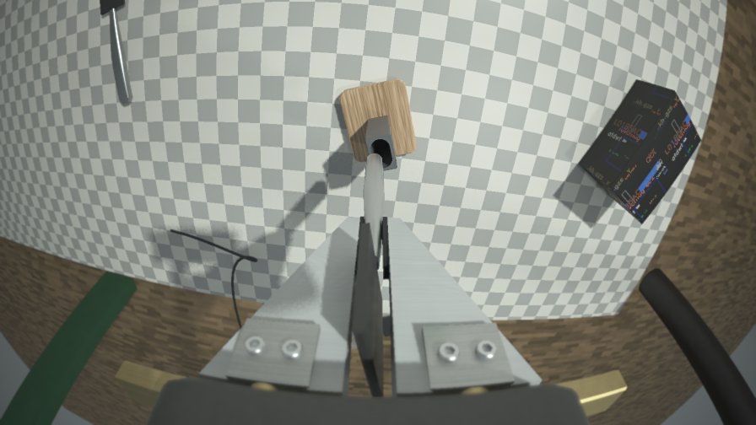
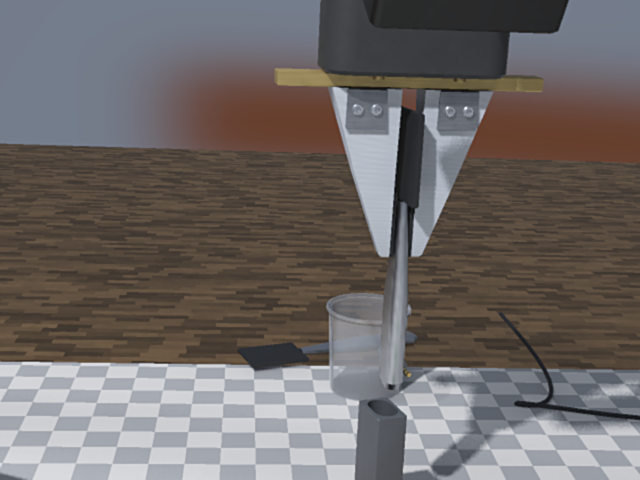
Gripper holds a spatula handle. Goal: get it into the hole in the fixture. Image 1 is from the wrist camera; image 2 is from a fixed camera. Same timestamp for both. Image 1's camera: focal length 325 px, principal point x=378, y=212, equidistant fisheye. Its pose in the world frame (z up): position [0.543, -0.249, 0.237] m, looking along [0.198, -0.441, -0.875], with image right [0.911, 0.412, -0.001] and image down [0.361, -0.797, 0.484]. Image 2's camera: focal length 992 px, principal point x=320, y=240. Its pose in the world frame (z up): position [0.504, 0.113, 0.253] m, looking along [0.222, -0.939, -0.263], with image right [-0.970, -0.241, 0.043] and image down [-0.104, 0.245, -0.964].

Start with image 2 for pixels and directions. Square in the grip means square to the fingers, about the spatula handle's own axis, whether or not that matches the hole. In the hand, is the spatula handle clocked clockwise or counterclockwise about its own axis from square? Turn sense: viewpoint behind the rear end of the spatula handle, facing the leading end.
counterclockwise
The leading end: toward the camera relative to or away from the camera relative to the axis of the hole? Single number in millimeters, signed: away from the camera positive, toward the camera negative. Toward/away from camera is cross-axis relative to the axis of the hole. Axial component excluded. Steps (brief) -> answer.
Image 2: leading end at x=390, y=385, hole at x=382, y=407
Image 1: leading end at x=375, y=164, hole at x=381, y=153
Let g be the gap along the axis, d the offset away from image 2's camera, and s the offset to the right in image 2
s ≈ 2.7 mm
In image 2 it looks 10.1 mm out along the axis: 0.91 g + 0.42 d = 10.1
In image 1 it looks 5.5 mm out along the axis: 0.32 g + 0.9 d - 0.28 s = 5.5
Solving: g = 9.4 mm, d = 3.6 mm
=> 3.6
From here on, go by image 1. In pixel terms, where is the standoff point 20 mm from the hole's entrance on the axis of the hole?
x=381, y=166
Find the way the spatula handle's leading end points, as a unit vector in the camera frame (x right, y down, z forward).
[0.00, -0.48, 0.88]
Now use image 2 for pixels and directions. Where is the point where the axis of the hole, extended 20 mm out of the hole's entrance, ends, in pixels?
x=385, y=367
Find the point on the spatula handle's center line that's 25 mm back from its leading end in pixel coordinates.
x=393, y=334
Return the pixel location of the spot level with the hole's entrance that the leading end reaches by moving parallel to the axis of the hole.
x=388, y=405
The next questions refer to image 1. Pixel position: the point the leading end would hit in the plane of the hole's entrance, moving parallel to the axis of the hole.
x=375, y=158
